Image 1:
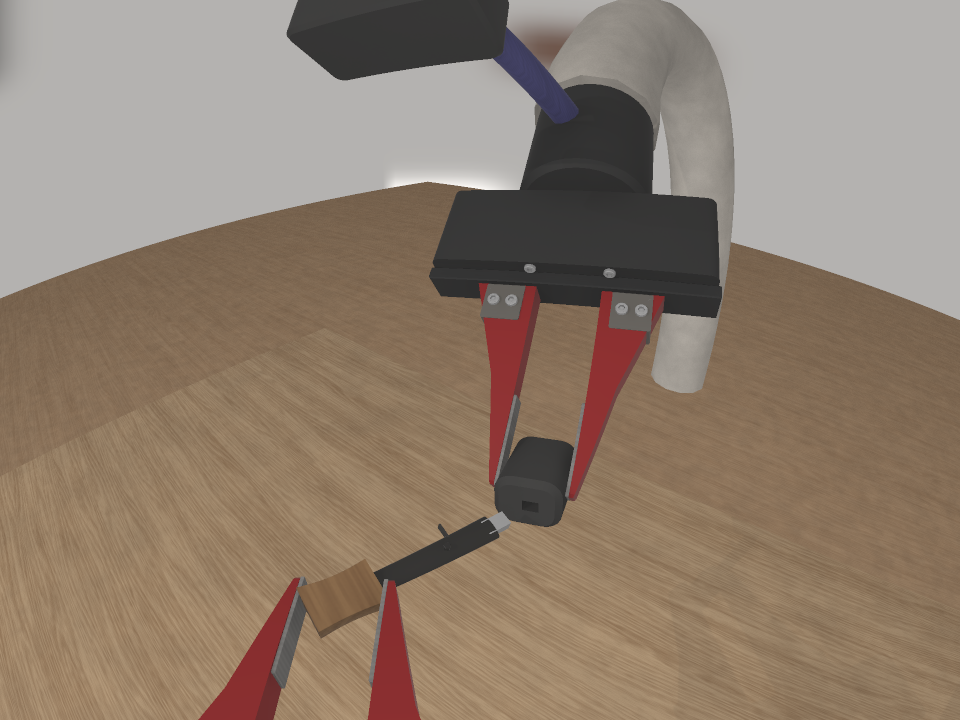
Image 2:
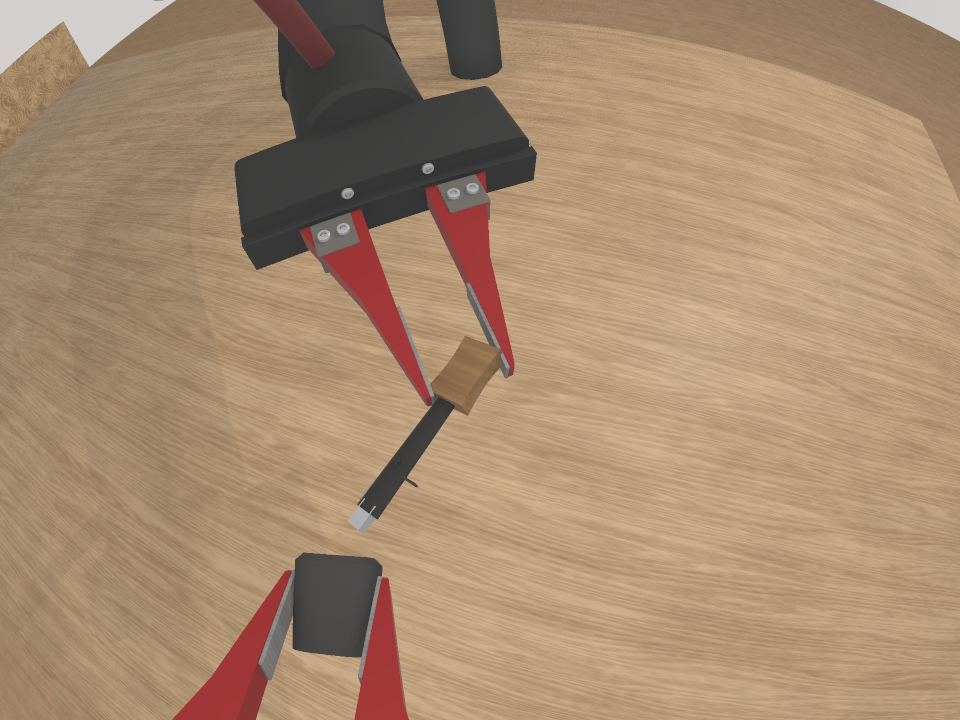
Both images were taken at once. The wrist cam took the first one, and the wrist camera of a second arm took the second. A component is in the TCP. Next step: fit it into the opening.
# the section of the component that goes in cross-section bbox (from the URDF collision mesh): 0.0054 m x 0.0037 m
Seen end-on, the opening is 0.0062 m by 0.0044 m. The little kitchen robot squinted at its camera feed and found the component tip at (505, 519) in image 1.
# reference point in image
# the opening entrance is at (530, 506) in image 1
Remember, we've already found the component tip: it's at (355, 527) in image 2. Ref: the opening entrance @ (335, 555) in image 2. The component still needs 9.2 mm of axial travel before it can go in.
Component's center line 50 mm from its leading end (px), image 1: (376, 583)
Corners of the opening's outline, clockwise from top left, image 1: (521, 500), (538, 503), (538, 512), (521, 509)
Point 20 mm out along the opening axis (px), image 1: (513, 543)
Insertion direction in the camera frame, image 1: [0.35, -0.38, 0.86]
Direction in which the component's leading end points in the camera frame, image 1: [0.80, -0.26, 0.53]
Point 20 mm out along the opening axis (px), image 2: (338, 493)
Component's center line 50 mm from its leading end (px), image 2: (446, 401)
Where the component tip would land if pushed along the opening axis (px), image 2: (354, 557)
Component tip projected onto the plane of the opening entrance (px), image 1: (513, 503)
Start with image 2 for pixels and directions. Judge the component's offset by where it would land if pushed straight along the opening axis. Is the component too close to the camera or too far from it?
Too close
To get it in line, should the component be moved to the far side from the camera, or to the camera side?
To the far side from the camera, 2 mm.
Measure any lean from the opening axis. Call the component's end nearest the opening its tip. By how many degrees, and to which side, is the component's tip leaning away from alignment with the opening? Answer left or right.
32 degrees, left
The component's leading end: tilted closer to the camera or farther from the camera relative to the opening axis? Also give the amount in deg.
Farther, 10°
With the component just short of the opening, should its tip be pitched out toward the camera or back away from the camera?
Out toward the camera
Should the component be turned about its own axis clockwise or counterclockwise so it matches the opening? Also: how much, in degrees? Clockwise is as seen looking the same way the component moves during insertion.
Counterclockwise, 22°
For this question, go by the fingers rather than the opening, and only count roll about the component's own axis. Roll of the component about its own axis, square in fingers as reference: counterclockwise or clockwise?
Clockwise
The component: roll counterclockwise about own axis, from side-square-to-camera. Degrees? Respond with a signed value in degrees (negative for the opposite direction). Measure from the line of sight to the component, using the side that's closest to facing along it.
-36
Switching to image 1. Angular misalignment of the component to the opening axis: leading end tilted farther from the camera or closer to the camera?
Closer
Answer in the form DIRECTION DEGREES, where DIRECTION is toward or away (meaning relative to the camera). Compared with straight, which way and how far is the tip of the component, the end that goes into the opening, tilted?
toward 12
